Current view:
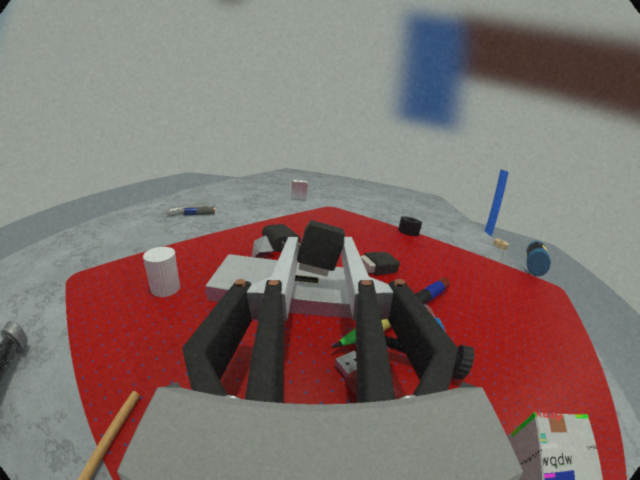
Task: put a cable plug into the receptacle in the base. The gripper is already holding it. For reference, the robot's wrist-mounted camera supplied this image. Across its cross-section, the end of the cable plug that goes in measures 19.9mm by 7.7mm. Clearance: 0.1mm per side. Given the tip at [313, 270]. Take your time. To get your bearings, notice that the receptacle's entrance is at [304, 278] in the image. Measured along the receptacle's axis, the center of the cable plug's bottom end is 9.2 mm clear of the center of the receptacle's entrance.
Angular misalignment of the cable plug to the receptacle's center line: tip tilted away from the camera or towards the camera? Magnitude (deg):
away, 0.6°
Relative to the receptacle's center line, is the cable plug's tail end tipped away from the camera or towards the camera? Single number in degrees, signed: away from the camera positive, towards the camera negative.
-0.6
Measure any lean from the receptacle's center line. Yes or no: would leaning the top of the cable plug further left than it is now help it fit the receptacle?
yes
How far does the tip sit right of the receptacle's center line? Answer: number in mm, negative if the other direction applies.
5.5
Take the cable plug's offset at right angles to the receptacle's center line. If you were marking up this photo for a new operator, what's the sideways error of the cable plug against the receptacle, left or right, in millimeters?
Right, 5.5 mm
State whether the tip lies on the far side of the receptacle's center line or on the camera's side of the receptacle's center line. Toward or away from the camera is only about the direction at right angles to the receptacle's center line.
camera's side
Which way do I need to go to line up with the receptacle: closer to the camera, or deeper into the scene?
Deeper into the scene.
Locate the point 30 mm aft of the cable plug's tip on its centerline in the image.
[326, 230]
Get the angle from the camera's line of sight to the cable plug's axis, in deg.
60.9°
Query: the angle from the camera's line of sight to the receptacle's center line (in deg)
58.7°
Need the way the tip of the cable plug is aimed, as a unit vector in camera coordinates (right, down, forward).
[-0.28, 0.88, 0.37]
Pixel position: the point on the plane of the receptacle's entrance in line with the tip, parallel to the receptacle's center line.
[311, 282]
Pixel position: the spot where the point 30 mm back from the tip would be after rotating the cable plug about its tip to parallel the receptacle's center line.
[318, 228]
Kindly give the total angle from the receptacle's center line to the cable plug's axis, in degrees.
9.3°
